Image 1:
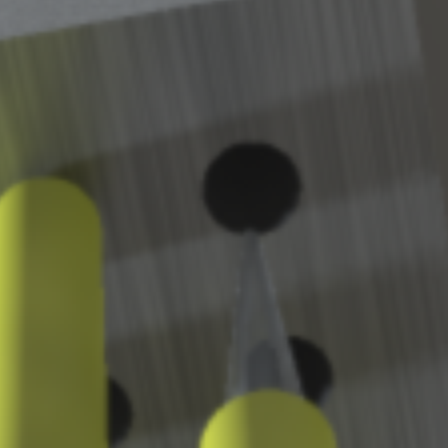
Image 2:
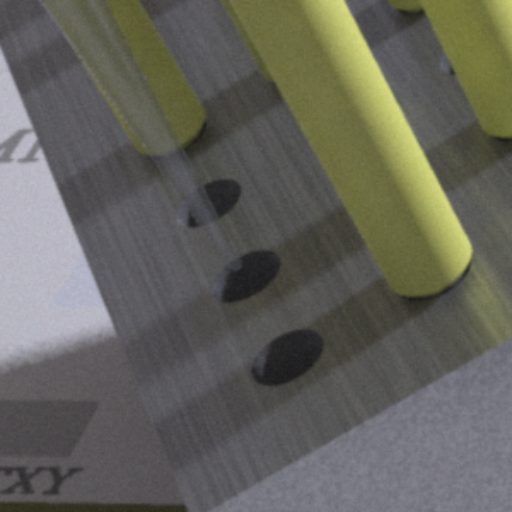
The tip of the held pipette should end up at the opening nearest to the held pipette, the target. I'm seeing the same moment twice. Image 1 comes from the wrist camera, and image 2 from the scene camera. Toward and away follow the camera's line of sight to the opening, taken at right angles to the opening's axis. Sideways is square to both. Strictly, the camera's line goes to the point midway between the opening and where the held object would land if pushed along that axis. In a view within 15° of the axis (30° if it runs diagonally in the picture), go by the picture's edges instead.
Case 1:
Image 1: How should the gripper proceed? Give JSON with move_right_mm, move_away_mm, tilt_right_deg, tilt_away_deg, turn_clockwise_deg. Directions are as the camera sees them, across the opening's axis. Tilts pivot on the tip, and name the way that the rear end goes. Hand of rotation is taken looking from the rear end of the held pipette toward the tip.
{"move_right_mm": 0.5, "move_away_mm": 0.6, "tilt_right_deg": 1, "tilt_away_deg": 4, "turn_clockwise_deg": 0}
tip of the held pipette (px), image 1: [250, 237]
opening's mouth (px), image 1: [251, 189]
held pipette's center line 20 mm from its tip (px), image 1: [258, 328]
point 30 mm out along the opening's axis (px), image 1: [271, 346]
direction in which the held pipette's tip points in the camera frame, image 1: [-0.02, -0.45, 0.89]
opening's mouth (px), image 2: [287, 357]
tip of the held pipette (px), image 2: [236, 265]
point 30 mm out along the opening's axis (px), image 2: [124, 96]
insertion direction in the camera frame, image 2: [0.35, 0.63, 0.69]
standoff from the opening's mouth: 11.3 mm
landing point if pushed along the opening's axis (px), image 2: [293, 358]
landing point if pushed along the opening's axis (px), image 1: [243, 182]
